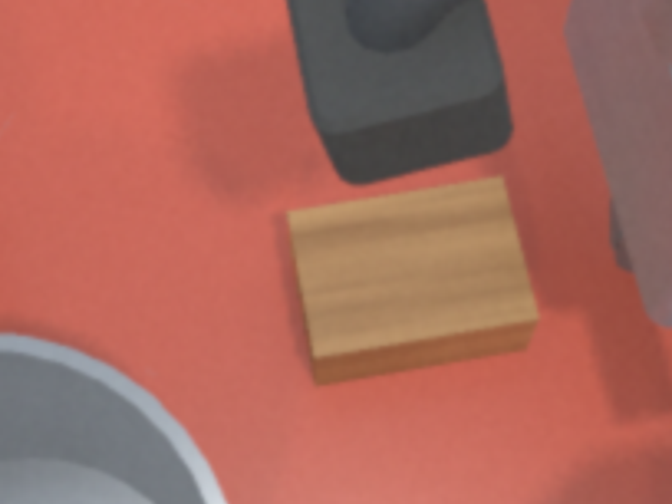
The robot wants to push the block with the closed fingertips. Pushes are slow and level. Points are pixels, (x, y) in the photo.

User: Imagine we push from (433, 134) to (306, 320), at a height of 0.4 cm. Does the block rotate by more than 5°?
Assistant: Yes.

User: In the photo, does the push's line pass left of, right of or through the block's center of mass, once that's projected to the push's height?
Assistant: Left of it

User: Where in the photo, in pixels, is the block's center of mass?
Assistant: (408, 281)

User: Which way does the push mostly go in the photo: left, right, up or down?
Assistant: down
